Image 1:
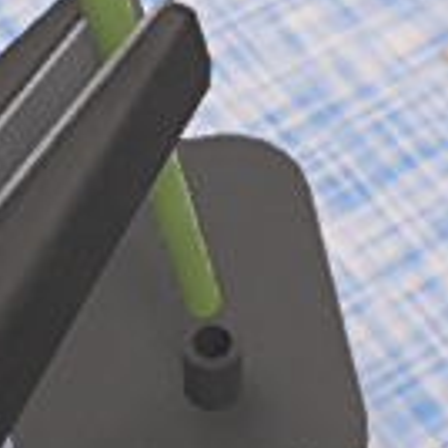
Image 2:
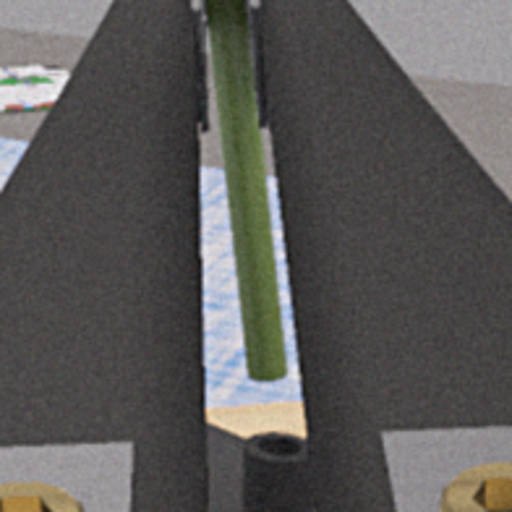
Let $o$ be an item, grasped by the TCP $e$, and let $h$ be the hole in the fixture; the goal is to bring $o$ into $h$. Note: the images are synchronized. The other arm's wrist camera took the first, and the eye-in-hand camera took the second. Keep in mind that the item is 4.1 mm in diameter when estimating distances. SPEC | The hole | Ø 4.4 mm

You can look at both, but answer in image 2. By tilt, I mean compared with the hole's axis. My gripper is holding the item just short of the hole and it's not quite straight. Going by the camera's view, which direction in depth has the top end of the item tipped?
Toward the camera

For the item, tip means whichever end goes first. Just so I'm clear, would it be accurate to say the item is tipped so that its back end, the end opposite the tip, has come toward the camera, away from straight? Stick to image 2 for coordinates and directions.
Yes

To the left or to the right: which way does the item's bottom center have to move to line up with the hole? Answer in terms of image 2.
Right

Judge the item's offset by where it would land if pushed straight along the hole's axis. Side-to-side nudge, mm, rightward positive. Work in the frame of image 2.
1.4 mm

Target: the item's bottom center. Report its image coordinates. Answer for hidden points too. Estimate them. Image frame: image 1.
(202, 301)

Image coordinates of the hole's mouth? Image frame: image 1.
(212, 341)

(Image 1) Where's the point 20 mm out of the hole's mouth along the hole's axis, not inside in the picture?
(210, 244)

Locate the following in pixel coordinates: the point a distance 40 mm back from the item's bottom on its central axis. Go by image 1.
(124, 64)

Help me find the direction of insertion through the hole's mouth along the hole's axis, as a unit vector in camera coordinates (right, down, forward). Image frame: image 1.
[0.01, 0.49, 0.87]

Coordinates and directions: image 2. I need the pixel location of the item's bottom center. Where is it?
(267, 373)

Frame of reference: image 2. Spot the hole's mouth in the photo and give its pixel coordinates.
(279, 446)

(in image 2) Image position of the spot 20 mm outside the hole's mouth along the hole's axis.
(286, 246)

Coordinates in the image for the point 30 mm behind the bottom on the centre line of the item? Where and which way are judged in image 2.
(234, 77)

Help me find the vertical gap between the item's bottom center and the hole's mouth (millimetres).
7.3 mm

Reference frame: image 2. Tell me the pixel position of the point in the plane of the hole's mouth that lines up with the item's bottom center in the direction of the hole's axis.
(265, 445)

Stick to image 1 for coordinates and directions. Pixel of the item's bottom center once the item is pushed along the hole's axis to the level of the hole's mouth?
(202, 334)

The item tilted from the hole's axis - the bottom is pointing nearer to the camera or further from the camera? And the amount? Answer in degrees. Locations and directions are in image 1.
Nearer, 1°
